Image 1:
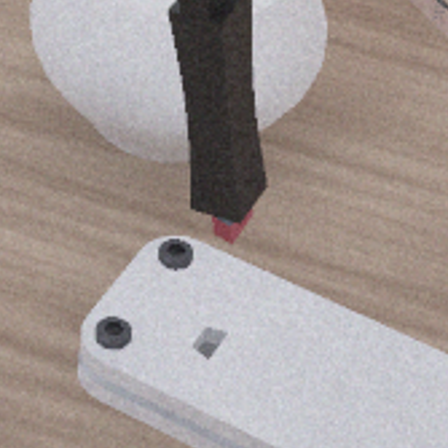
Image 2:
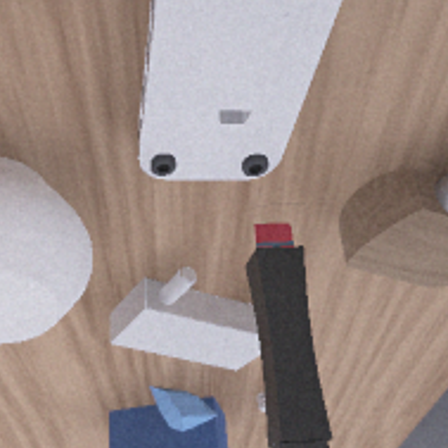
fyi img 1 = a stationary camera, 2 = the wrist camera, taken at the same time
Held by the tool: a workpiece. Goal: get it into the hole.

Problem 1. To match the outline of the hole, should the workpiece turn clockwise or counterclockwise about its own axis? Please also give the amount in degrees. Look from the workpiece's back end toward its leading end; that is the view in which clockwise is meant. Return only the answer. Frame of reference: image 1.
0.0°

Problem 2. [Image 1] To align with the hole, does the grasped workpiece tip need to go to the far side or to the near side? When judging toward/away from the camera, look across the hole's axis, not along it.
far side

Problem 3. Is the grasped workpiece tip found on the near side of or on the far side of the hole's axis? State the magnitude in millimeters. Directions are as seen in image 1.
near side, 4 mm

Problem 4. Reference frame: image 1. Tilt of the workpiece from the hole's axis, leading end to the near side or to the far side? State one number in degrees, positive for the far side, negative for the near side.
-0.3

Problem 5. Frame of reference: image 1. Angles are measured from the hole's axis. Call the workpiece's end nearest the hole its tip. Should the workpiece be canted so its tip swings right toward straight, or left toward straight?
Left

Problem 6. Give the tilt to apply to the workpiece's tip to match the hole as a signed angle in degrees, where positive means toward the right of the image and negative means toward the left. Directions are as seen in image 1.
-11.3°
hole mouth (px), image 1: [208, 341]
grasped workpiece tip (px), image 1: [232, 227]
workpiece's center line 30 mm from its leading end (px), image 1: [215, 58]
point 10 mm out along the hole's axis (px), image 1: [216, 297]
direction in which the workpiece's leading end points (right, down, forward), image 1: [0.12, 0.68, 0.72]
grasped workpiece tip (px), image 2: [269, 227]
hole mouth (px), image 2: [233, 117]
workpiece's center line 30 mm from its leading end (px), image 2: [291, 387]
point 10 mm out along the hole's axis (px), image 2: [238, 154]
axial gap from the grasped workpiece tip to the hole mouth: 29 mm
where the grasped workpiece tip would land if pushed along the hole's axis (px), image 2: [253, 110]
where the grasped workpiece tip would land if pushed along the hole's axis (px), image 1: [208, 360]
